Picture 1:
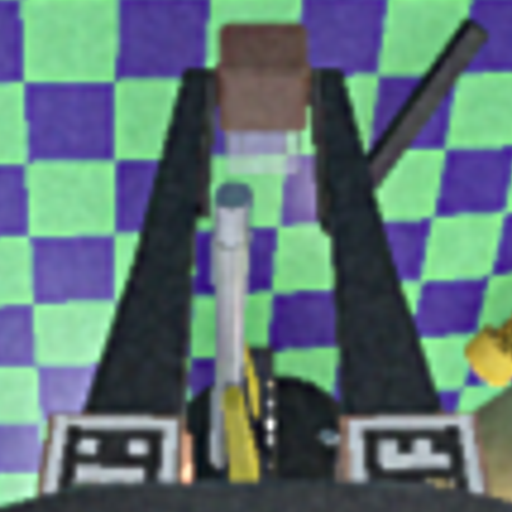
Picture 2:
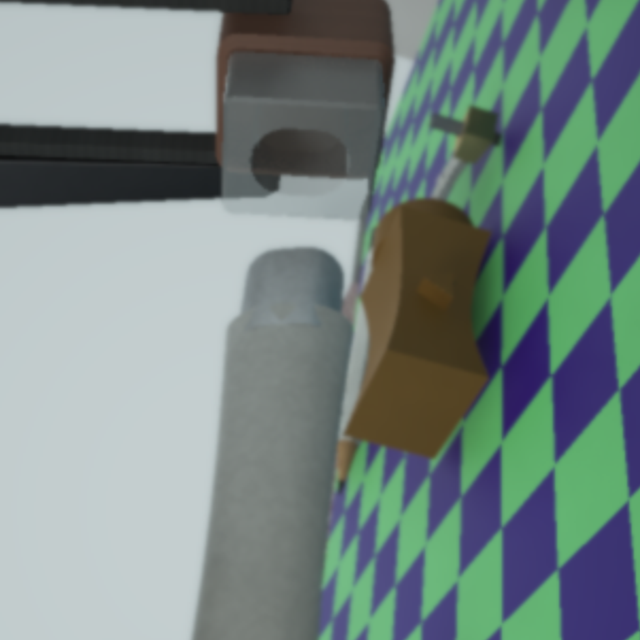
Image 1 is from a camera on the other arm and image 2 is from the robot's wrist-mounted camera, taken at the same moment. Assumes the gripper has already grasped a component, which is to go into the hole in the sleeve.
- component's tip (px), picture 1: (232, 194)
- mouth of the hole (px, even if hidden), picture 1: (263, 149)
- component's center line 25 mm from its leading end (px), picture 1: (230, 288)
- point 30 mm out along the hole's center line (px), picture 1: (263, 262)
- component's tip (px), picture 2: (295, 275)
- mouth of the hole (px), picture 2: (299, 163)
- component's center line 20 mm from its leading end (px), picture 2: (280, 410)
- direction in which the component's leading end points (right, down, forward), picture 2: [0.10, -0.80, 0.59]
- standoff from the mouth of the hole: 12 mm
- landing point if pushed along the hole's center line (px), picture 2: (297, 212)
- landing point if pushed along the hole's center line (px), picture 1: (231, 148)
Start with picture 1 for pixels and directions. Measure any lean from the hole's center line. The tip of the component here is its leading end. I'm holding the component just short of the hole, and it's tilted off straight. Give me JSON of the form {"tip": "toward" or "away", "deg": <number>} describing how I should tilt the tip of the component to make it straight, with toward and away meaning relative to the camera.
{"tip": "toward", "deg": 3}
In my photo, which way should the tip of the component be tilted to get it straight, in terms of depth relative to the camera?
Toward the camera
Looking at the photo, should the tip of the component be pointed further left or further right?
It should be pointed further left.
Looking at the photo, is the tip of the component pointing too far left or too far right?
It's pointing too far right.
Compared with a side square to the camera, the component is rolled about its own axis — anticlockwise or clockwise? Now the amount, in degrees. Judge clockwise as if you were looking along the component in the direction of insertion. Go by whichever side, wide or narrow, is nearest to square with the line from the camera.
Unclear from this view: somewhere between 12 deg clockwise and 24 deg anticlockwise. A closer look or another angle would help.
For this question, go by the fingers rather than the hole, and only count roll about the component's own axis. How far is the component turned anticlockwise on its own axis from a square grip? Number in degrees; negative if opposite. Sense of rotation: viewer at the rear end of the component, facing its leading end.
12
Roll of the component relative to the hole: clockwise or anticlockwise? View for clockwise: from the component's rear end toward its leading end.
anticlockwise
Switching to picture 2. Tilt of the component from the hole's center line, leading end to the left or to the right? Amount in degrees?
3 deg right
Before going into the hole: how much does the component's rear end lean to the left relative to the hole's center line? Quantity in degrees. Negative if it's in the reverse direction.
3
